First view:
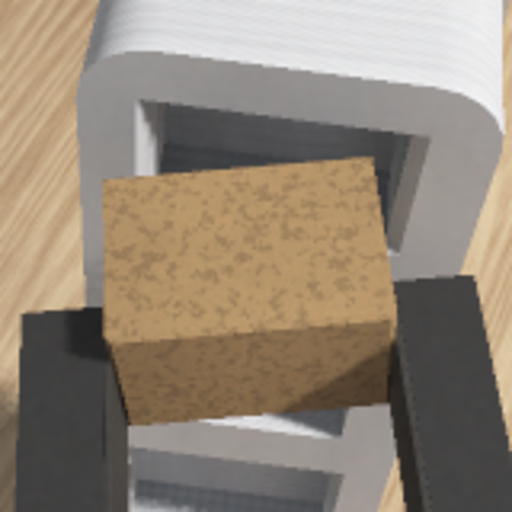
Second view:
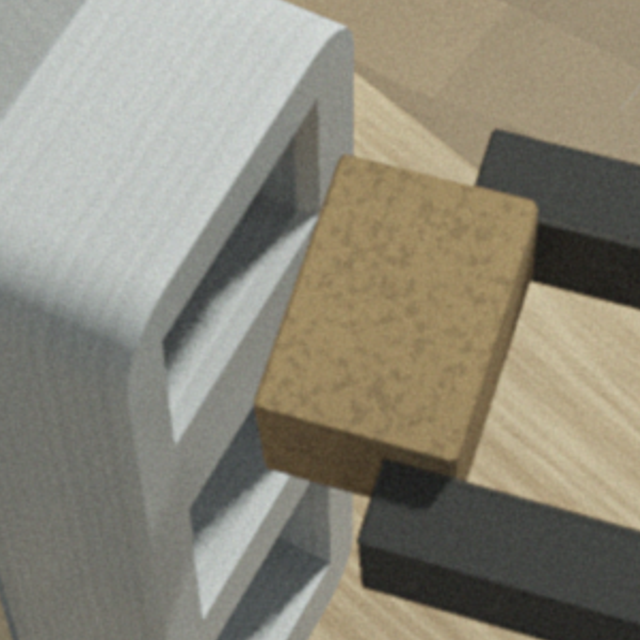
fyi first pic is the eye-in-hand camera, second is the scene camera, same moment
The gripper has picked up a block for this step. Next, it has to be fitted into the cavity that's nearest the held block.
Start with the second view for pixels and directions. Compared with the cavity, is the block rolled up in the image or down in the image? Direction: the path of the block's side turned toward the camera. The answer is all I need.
down
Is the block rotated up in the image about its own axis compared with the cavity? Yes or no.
no
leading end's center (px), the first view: [241, 216]
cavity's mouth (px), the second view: [245, 273]
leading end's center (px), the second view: [300, 312]
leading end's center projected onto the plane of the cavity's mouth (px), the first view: [249, 159]
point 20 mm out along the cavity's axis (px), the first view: [258, 322]
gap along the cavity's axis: 8.4 mm
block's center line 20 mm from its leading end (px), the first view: [254, 369]
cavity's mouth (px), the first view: [275, 181]
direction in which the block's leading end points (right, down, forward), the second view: [-0.94, -0.27, 0.22]
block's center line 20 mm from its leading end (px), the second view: [489, 363]
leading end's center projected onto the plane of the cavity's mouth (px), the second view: [229, 280]
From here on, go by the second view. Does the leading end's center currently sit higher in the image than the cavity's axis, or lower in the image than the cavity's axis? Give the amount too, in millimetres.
lower, 1.4 mm
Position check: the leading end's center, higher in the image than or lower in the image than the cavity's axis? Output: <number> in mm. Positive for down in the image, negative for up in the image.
1.4
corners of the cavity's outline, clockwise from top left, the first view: [152, 112], [411, 145], [386, 244], [150, 214]
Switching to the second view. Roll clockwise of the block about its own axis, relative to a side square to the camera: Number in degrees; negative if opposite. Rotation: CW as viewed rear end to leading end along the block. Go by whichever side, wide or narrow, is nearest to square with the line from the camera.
22
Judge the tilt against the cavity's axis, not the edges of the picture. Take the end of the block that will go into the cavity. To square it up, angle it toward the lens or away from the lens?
Away from the lens
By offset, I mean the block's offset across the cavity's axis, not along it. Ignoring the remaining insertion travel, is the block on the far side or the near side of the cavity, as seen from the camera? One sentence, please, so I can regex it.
It is on the near side.
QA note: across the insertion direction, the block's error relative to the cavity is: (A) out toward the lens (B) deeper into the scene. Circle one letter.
A
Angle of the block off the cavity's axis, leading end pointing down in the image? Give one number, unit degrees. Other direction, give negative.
9
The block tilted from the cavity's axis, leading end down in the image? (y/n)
yes
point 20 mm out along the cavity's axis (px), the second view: [415, 349]
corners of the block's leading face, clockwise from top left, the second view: [338, 159], [343, 231], [263, 461], [253, 401]
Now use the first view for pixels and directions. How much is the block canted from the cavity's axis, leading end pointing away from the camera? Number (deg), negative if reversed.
0
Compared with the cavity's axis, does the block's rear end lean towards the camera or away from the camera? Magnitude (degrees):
0 deg
